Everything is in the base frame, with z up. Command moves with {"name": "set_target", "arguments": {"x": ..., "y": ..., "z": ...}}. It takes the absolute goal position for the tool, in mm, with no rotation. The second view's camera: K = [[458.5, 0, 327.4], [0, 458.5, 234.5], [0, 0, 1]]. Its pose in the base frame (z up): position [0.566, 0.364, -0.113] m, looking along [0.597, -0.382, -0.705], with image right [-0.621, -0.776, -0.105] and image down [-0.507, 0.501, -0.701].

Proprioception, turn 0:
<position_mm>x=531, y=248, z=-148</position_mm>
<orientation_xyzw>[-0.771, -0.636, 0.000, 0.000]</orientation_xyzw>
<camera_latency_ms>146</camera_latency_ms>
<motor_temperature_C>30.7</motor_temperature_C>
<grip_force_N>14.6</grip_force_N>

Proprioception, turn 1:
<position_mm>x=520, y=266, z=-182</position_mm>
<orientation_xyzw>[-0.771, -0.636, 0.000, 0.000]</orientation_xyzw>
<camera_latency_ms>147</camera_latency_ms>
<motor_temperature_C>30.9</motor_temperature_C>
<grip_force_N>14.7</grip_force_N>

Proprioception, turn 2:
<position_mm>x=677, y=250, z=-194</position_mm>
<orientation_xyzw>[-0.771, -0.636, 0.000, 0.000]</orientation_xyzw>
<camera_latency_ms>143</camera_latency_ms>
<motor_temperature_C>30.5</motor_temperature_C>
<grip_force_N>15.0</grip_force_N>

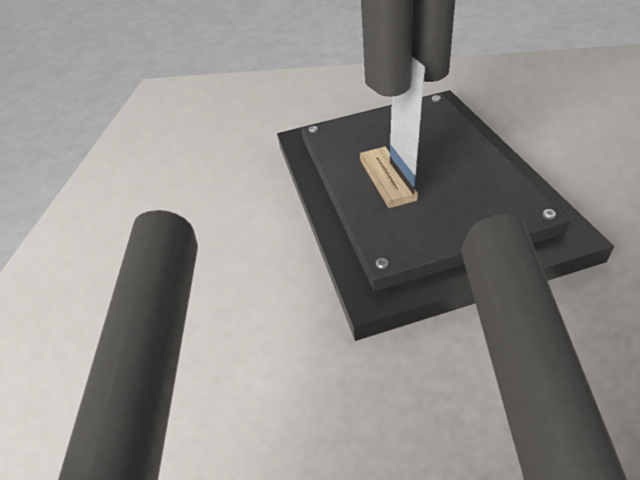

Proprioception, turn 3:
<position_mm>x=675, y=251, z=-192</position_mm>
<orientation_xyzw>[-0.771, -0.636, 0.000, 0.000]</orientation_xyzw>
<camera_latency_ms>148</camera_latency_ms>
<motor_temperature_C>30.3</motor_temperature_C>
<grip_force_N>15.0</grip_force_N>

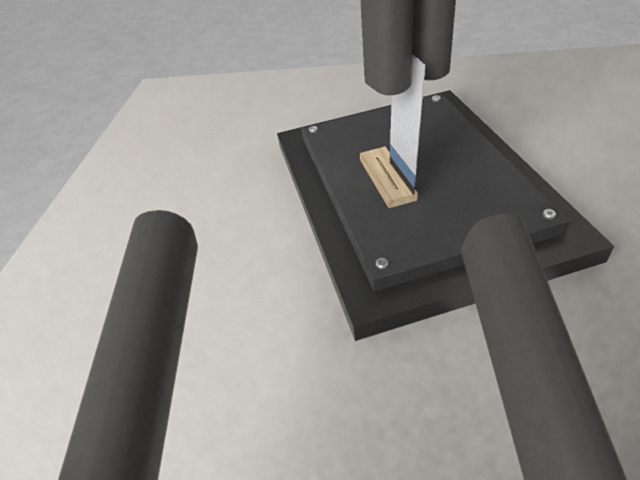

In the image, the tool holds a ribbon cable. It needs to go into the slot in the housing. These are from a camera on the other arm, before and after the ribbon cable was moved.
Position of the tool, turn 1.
x=520, y=266, z=-182
